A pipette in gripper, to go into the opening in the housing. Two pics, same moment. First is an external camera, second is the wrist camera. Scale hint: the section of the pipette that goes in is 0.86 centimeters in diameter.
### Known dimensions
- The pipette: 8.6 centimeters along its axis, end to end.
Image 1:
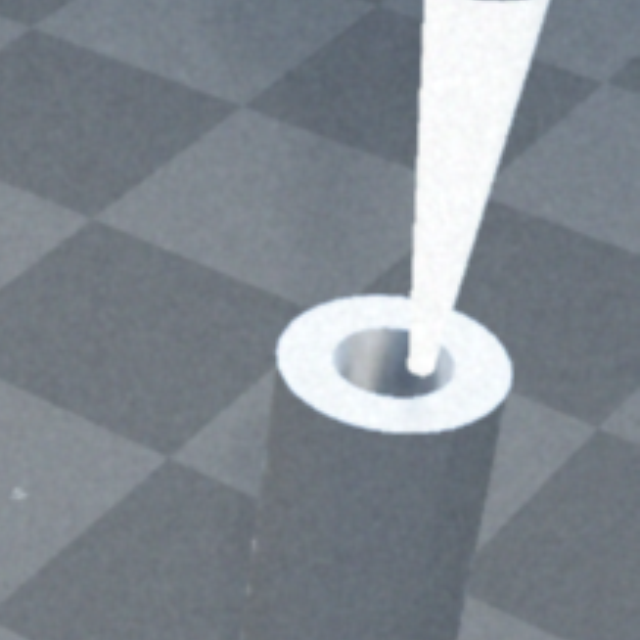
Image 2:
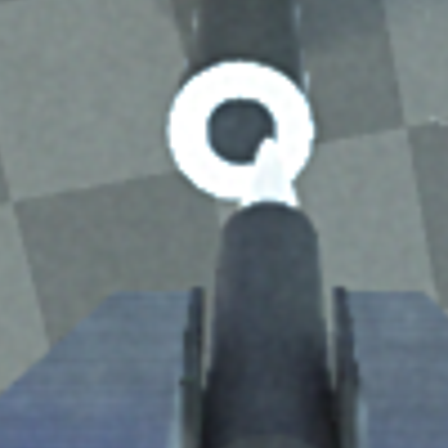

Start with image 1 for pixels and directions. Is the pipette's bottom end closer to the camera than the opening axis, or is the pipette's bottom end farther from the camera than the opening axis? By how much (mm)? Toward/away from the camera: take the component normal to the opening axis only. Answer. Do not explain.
3.2 mm closer
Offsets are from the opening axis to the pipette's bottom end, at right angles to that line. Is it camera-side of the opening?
Yes.
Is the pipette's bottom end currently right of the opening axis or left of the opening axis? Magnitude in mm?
2.2 mm right
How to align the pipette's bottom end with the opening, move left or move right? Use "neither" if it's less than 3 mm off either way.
neither
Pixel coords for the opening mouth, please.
(393, 362)
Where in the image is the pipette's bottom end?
(421, 367)
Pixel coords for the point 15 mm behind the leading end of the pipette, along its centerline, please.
(449, 204)
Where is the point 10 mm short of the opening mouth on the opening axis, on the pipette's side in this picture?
(411, 257)
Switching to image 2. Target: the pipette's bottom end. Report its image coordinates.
(268, 146)
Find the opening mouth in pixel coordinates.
(240, 131)
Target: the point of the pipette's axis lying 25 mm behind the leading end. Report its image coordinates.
(268, 214)
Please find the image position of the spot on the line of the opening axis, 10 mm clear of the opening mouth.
(239, 155)
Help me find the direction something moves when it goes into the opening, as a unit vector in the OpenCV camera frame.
[0.00, -0.27, 0.96]
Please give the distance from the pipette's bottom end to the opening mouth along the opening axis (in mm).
2.1
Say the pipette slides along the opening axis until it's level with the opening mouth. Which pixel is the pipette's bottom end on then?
(268, 141)
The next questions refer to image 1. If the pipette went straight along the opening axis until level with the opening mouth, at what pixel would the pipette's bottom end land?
(417, 389)
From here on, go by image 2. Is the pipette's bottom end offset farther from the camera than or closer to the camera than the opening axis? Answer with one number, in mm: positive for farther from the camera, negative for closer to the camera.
1.2
